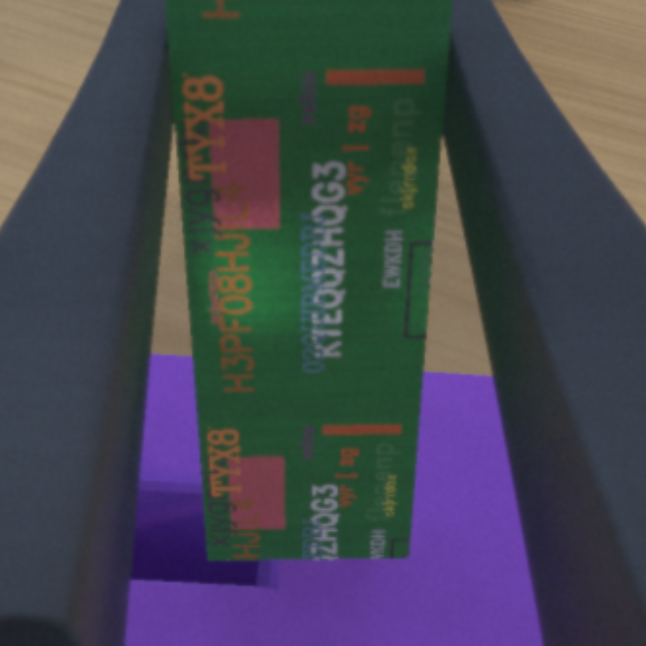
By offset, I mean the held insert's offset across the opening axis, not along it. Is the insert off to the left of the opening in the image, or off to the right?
It's off to the right.

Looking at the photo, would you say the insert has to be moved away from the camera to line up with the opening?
Yes

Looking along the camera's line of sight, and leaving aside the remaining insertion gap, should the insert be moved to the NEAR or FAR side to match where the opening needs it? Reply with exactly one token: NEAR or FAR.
FAR

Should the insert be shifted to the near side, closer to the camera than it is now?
No

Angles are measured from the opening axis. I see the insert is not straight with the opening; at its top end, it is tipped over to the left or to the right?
It is tipped to the left.

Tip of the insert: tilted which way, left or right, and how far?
6.9° to the right
